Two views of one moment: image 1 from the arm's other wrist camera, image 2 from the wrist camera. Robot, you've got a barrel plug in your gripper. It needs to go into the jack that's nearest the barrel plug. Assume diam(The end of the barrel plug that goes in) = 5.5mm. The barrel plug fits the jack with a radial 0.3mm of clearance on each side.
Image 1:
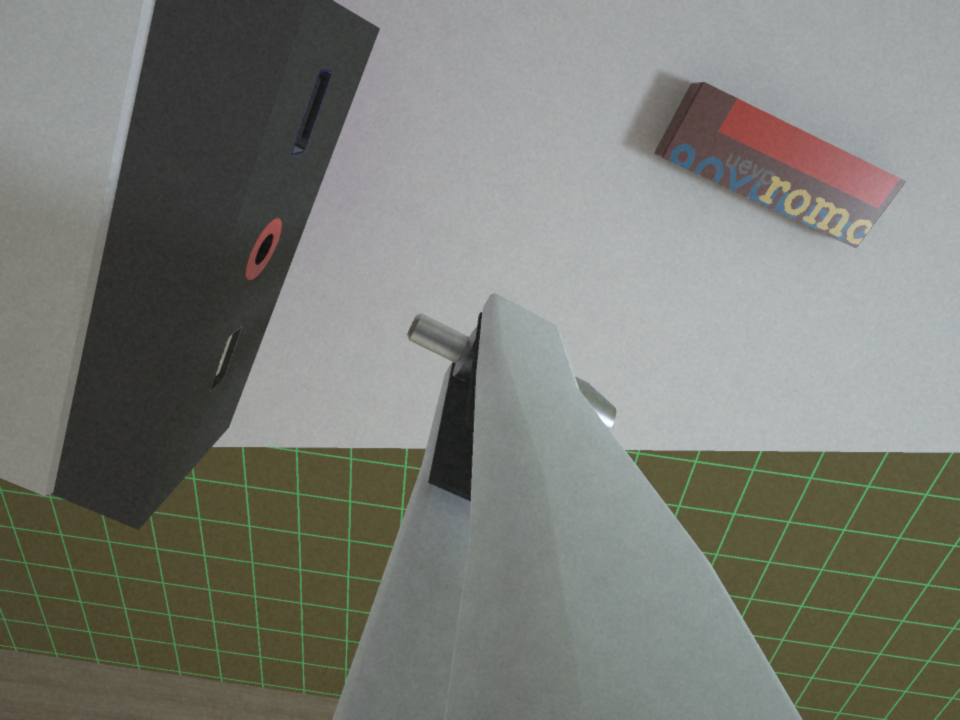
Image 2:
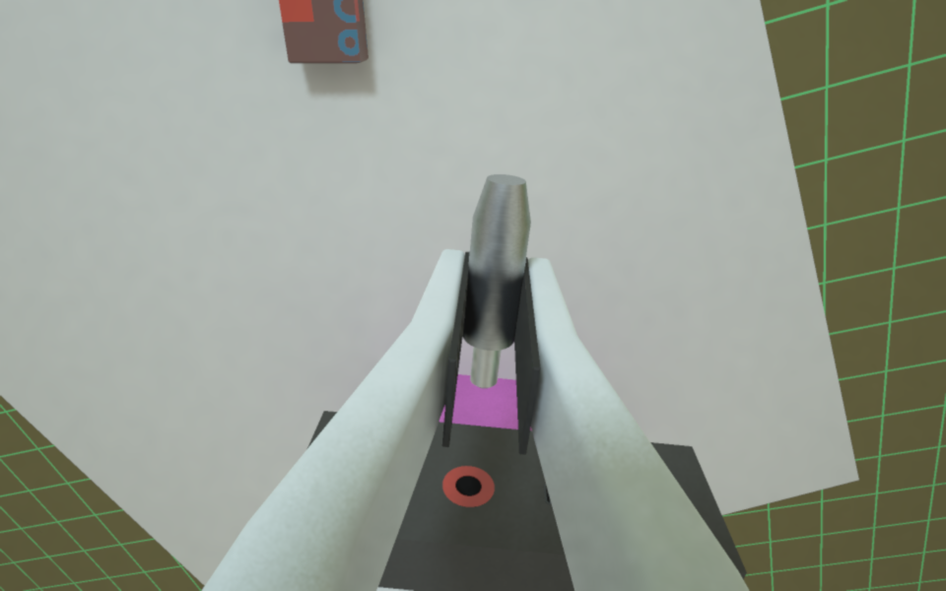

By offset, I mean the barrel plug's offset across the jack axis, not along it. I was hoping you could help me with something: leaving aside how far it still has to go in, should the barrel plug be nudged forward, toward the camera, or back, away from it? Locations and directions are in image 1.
forward
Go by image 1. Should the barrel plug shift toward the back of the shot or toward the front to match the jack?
Toward the front
